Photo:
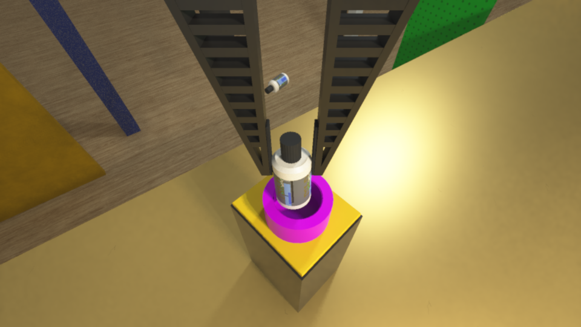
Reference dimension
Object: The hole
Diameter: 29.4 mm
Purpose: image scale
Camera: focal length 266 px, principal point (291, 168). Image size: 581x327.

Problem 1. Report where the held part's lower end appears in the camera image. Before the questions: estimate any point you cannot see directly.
(293, 196)

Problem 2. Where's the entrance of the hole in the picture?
(297, 196)

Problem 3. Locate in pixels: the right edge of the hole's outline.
(321, 197)

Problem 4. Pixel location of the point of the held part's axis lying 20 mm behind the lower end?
(292, 175)

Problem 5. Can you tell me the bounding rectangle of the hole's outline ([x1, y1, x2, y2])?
[274, 176, 321, 218]

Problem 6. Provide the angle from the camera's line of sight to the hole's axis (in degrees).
30

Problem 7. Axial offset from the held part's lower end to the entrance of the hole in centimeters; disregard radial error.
0.10 cm

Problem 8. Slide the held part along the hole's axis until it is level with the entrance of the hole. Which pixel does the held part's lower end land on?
(293, 197)

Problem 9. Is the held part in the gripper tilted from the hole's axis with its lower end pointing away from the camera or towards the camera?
towards

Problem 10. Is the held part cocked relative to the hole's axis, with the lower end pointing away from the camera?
no
